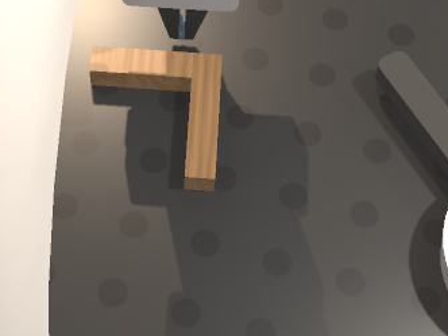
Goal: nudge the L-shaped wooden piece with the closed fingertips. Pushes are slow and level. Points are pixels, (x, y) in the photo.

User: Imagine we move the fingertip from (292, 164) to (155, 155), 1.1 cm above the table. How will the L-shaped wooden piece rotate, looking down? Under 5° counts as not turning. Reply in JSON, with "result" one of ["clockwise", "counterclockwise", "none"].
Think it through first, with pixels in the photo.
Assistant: In the photo, it goes mostly left.
The center of mass is at (176, 98).
The push's line passes below the center of mass.
Pushing left, below the center of mass, turns it clockwise.
Answer: {"result": "clockwise"}
